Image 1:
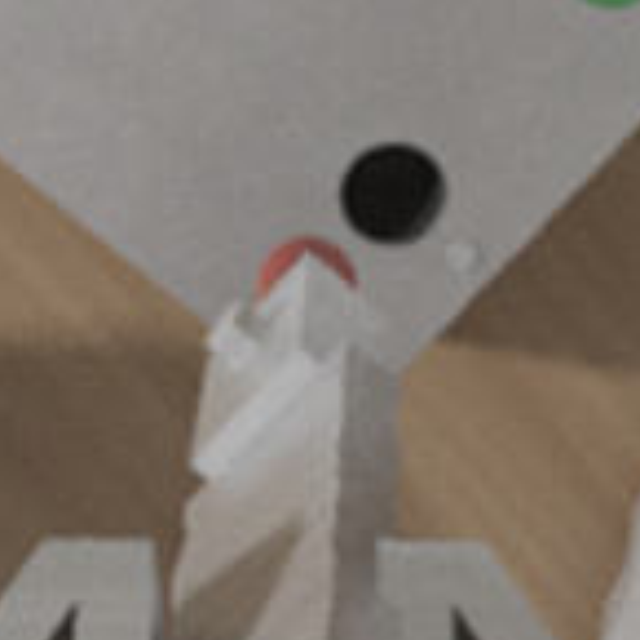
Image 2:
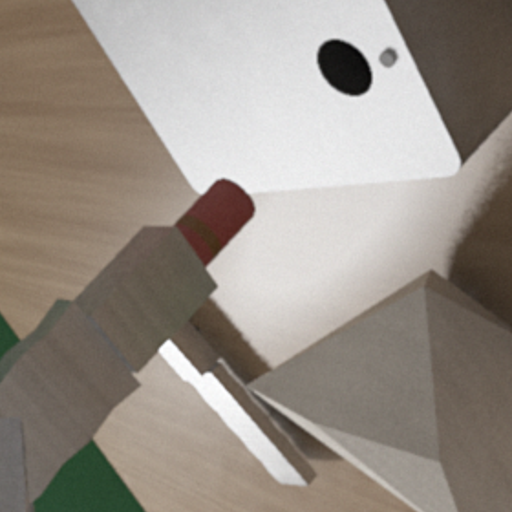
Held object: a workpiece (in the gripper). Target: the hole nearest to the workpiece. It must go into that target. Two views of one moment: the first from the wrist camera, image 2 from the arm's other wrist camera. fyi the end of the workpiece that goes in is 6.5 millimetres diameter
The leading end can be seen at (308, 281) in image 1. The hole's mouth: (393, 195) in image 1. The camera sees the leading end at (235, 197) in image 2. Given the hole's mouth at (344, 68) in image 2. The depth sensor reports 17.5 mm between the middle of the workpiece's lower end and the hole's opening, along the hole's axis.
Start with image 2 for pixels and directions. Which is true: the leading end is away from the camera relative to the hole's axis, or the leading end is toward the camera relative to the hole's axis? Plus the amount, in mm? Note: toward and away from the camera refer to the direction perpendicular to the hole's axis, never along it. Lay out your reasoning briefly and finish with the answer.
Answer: Image 2: leading end at (235, 197), hole at (344, 68)
Image 1: leading end at (308, 281), hole at (393, 195)
Let g be the gap along the axis, d the offset away from image 2's camera, and s the offset to the right in image 2
s ≈ 1.3 mm
In image 2 it looks 17.7 mm out along the axis: 0.8 g + 0.61 d = 17.7
In image 1 it looks -6.2 mm across the axis (right is positive): -0.91 d - 0.42 s = -6.2
Solving: g = 17.4 mm, d = 6.2 mm
Final answer: away, 6.2 mm

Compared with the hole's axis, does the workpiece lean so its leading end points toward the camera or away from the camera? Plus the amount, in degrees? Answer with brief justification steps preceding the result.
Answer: Leading end at (235, 197)
30 mm back along its center line: (68, 375)
If it were straight, that would be at (68, 371)
The difference has a component of 3.3 px away from the camera
At about 2.34 px/mm, that's 3.3 / 2.34 = 1.4 mm
Its back end leans asin(1.4 / 30) = 3° that way, so its leading end points toward the camera
Final answer: toward, 3°
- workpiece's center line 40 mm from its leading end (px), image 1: (279, 581)
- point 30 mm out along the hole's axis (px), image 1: (414, 368)
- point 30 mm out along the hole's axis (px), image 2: (175, 244)
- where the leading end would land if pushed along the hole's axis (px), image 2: (327, 101)
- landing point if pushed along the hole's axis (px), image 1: (304, 188)

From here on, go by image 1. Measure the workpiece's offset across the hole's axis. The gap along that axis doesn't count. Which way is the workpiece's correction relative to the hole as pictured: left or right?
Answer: Right

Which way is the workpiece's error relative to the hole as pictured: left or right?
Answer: Left
